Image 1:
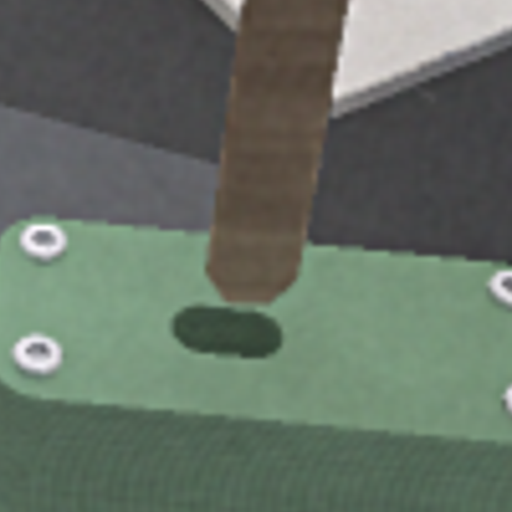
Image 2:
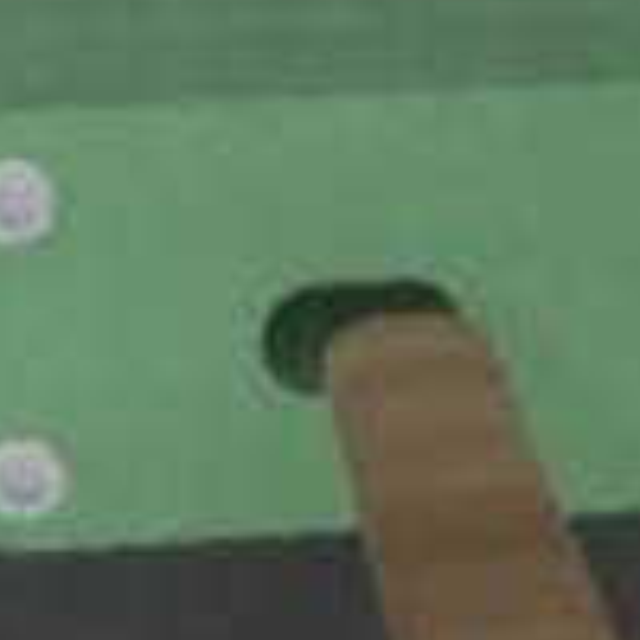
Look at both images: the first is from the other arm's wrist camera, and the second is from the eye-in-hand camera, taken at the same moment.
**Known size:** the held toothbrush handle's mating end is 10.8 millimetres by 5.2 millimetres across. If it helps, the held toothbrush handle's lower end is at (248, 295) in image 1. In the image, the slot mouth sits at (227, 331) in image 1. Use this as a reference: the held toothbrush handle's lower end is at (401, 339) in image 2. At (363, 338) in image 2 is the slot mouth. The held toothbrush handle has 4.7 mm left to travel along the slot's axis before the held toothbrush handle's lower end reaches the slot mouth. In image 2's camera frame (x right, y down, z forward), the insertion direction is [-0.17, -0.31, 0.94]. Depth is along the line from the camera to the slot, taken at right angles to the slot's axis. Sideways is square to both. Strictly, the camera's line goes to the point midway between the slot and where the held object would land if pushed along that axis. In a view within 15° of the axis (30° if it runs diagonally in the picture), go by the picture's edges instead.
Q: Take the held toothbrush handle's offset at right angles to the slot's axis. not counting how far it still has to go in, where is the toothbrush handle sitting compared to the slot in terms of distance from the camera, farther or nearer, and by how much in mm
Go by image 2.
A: nearer, 0.7 mm

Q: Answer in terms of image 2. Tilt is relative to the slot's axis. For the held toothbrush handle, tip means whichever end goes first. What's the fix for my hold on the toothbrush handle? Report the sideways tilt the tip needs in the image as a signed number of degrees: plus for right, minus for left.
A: -3°

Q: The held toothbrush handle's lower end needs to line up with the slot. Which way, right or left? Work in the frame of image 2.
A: left

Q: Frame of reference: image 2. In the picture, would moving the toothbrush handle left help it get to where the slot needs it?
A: Yes

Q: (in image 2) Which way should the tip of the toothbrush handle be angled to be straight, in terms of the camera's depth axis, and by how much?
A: Toward the camera, 2°
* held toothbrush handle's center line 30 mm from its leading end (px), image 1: (280, 93)
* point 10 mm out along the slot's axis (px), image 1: (242, 271)
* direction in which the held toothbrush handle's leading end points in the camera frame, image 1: [-0.04, 0.63, 0.77]
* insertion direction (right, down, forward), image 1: [-0.10, 0.63, 0.77]
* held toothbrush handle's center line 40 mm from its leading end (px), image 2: (489, 604)
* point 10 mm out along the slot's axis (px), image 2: (389, 393)
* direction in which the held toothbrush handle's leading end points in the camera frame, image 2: [-0.11, -0.31, 0.94]
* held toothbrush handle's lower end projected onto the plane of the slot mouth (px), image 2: (388, 314)
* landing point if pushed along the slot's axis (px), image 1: (241, 323)

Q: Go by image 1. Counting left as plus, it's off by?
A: -1.3 mm

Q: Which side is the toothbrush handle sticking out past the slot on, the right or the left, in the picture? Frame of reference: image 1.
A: right

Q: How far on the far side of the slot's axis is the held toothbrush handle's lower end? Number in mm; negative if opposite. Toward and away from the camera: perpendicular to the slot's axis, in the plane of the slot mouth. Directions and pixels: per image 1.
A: 1.8
